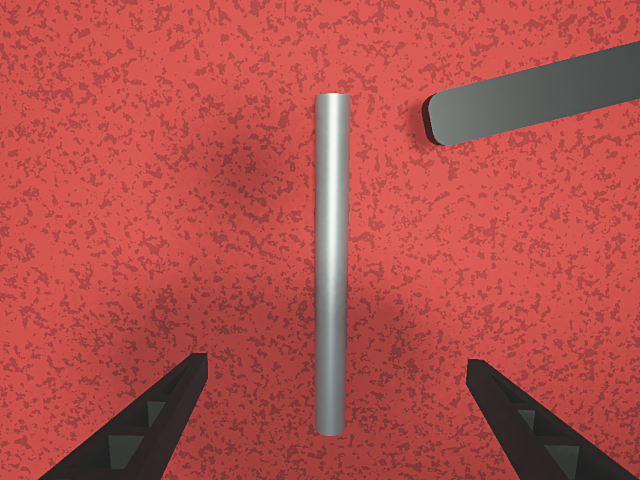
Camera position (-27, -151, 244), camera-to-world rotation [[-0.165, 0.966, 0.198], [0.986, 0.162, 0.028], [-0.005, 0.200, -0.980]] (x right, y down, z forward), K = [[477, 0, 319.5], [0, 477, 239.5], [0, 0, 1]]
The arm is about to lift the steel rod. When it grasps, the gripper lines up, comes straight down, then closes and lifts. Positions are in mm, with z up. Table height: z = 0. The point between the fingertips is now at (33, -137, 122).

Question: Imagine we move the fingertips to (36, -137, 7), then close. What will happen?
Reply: It's held firmly, and lifts cleanly.

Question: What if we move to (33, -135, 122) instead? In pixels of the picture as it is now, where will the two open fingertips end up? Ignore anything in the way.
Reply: (214, 366) and (473, 372)

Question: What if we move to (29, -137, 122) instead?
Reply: (209, 353) and (469, 359)
